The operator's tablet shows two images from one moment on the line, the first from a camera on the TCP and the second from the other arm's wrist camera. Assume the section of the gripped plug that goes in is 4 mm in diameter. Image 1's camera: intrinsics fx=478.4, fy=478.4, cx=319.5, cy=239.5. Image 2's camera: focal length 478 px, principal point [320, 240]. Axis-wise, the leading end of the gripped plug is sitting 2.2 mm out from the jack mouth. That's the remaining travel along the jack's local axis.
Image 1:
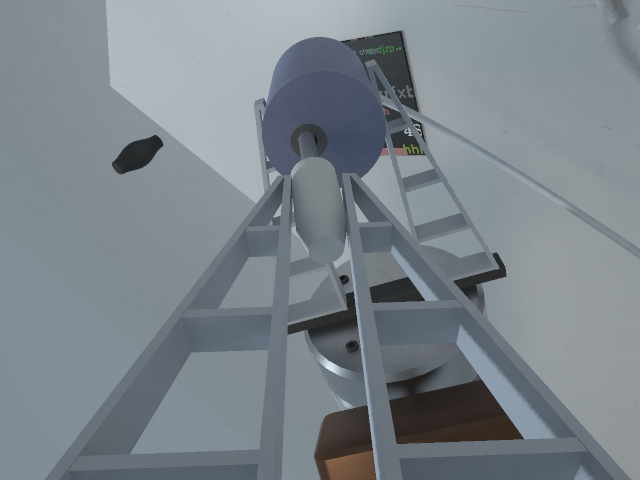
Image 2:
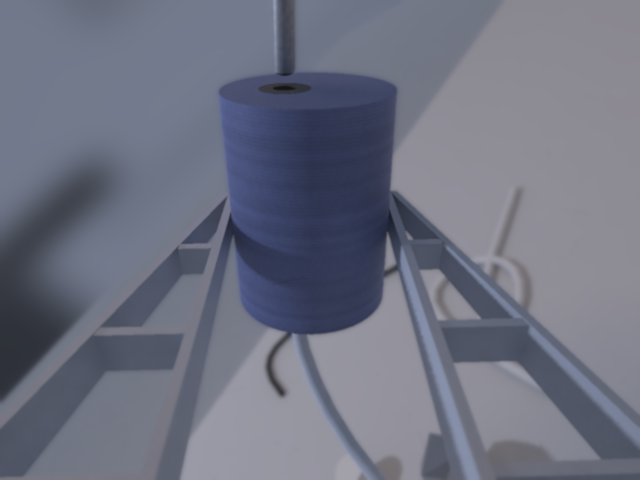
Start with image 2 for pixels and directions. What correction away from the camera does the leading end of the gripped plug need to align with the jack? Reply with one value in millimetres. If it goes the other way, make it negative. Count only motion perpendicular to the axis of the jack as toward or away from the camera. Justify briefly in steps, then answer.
Image 2: leading end at [284, 73], jack at [284, 88]
Image 1: leading end at [306, 137], jack at [309, 141]
Let g be the gap along the axis, d the offset away from image 2's camera, and s the offset to the right in image 2
s ≈ 0.0 mm
In image 2 it looks 2.6 mm out along the axis: 0.98 g + 0.2 d = 2.6
In image 1 it looks -1.0 mm out along the axis: 0.36 g - 0.87 d - 0.33 s = -1.0
Solving: g = 2.2 mm, d = 2.1 mm
So: -2.1

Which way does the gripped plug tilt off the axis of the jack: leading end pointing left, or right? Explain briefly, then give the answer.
Leading end at [284, 73]
10 mm back along its center line: [283, 13]
If it were straight, that would be at [281, 11]
The difference has a component of 1.7 px right
At about 5.96 px/mm, that's 1.7 / 5.96 = 0.3 mm
Its tail end leans asin(0.3 / 10) = 2° that way, so its leading end points left
So: left

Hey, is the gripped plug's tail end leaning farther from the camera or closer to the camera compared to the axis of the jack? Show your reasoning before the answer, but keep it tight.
If it were straight, the gripped plug would be seen about 80° from end-on
It's seen about 72° from end-on
Its tail end leans 80 - 72 = 8° closer to the camera, so its leading end points farther from the camera
So: closer
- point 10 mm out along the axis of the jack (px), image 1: [309, 157]
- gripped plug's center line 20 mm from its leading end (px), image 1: [314, 181]
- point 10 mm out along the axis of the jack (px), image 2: [282, 27]
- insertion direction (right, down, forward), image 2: [0.01, 0.87, 0.48]
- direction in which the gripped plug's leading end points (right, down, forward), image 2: [-0.03, 0.79, 0.61]
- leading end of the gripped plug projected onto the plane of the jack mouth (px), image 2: [284, 86]
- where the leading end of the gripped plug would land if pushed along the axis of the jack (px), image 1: [306, 134]

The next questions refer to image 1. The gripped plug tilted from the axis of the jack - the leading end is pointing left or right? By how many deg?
5° left

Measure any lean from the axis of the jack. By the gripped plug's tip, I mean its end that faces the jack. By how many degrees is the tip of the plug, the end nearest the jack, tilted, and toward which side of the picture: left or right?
5° to the left
